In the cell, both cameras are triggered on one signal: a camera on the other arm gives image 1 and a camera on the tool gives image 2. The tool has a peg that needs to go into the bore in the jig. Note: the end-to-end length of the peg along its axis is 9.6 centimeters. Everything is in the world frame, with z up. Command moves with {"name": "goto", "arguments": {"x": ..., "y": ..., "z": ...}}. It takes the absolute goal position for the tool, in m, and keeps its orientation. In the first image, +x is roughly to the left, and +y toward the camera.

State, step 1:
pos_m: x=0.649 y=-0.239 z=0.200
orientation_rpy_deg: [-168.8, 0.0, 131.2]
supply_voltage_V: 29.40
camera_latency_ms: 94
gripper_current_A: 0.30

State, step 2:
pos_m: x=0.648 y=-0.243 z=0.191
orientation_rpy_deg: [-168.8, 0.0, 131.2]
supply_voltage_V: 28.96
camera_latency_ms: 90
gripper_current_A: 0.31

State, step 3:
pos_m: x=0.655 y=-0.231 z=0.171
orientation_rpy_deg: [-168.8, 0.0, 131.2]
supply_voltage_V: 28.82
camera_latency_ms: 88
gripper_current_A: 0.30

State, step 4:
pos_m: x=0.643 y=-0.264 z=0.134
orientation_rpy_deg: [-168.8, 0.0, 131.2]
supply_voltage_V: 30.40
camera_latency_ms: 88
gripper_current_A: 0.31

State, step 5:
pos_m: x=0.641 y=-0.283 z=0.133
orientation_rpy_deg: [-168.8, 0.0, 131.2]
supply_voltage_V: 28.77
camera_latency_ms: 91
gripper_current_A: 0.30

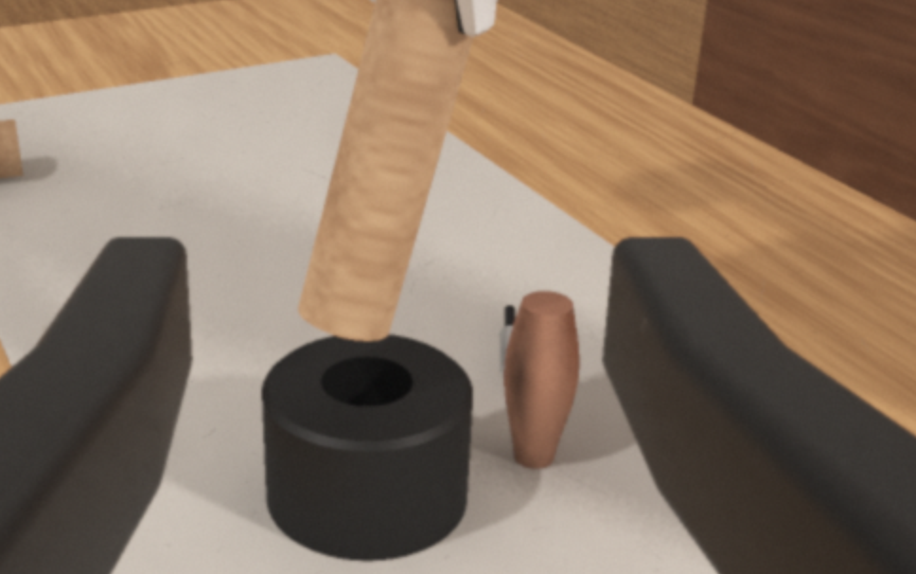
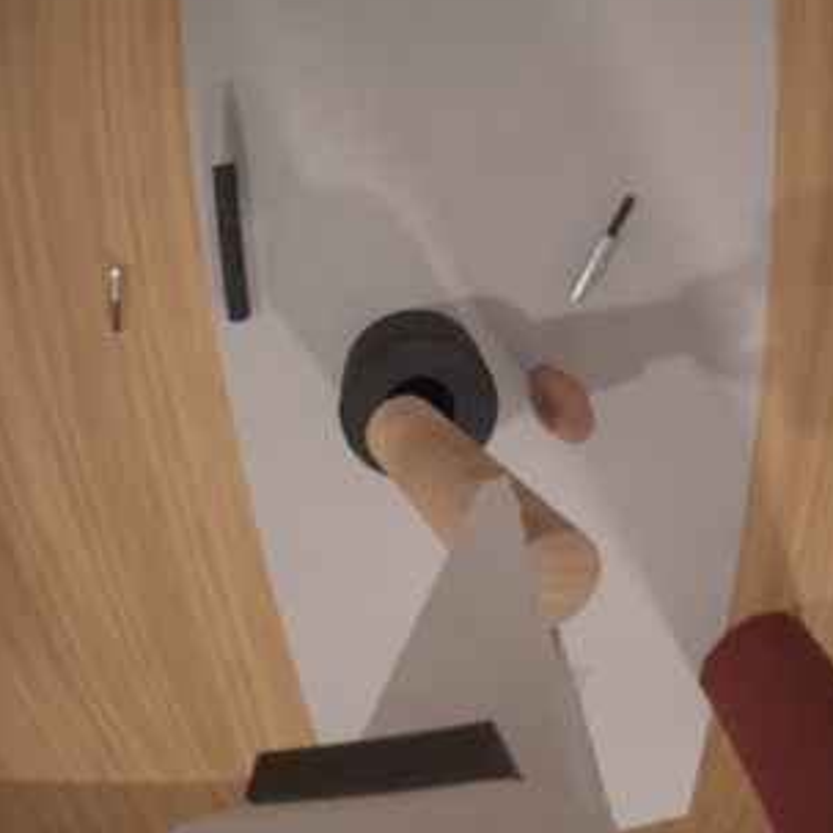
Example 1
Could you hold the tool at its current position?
{"name": "goto", "arguments": {"x": 0.641, "y": -0.283, "z": 0.133}}
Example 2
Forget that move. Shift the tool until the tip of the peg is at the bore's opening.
{"name": "goto", "arguments": {"x": 0.635, "y": -0.285, "z": 0.113}}
